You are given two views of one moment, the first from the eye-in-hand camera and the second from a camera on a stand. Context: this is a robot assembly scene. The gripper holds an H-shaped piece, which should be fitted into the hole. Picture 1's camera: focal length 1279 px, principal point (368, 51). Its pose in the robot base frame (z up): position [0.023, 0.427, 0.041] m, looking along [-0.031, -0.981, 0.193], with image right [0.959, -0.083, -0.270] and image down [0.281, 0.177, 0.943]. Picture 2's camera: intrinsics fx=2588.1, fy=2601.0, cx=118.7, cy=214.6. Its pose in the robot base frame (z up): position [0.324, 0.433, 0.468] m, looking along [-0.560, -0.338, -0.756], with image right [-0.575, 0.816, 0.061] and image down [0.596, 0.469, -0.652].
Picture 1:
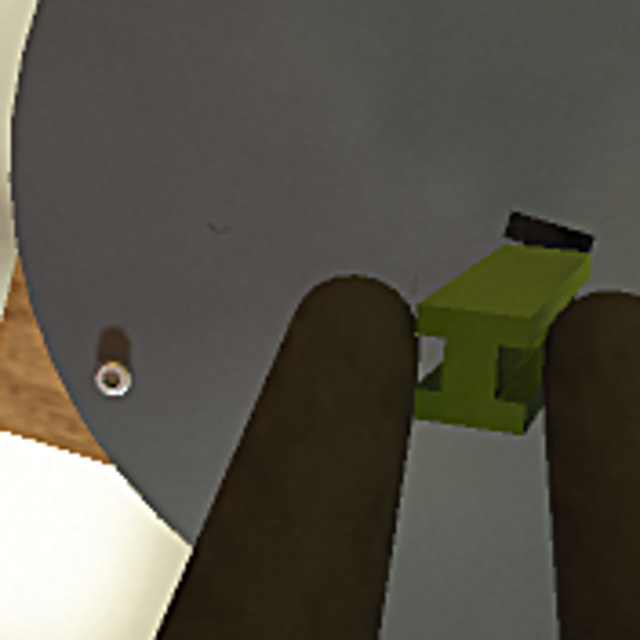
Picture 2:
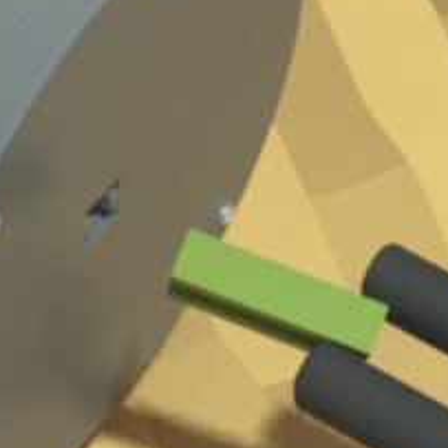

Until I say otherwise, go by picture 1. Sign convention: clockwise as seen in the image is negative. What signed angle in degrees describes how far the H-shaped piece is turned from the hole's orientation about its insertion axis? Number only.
14

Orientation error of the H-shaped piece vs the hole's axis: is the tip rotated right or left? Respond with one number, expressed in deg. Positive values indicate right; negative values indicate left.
11

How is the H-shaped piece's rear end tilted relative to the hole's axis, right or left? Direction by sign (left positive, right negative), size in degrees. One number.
11

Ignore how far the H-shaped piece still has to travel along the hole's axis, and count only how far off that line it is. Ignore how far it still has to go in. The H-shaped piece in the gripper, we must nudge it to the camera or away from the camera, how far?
Away from the camera, 2 mm.

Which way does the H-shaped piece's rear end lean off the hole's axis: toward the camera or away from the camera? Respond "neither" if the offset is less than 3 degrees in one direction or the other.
Toward

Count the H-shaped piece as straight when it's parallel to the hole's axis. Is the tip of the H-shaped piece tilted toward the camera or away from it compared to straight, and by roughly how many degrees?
Away from the camera, 11°
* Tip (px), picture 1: (545, 291)
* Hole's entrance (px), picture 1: (540, 263)
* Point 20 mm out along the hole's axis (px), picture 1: (545, 319)
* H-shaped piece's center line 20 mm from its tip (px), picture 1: (513, 324)
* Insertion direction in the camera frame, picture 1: [0.10, -0.17, 0.98]
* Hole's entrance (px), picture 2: (101, 214)
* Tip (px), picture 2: (177, 262)
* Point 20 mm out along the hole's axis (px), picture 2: (189, 263)
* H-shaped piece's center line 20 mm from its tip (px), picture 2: (276, 301)
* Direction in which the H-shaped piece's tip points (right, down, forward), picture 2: [-0.93, -0.36, 0.10]
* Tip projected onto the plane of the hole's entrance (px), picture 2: (102, 220)
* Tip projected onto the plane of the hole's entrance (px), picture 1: (541, 245)

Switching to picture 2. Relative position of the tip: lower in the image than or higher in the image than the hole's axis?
Lower

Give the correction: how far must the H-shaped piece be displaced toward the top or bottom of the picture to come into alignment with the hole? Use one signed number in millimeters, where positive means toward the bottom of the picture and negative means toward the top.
-1 mm
